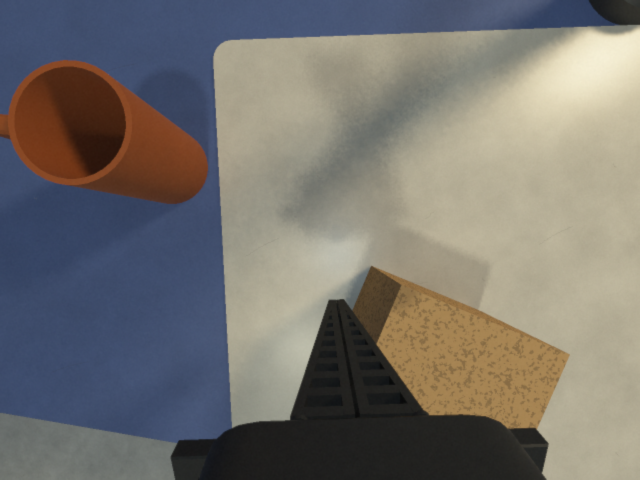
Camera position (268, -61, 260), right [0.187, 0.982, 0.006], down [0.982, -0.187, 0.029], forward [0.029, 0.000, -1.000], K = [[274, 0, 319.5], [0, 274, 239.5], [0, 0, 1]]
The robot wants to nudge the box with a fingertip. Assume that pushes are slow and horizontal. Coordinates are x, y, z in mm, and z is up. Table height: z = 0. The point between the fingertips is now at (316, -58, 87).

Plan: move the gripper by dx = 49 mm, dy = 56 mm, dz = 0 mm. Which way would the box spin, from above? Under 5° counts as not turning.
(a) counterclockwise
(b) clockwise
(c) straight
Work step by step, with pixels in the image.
The push goes from (336, 305) to (436, 363).
In the image, it goes mostly right.
The center of mass is at (427, 348). Projected to the push's height, it's at (452, 374).
The push's line passes through the center of mass.
Pushing right, through the center of mass, slides it with almost no turn.
Answer: c
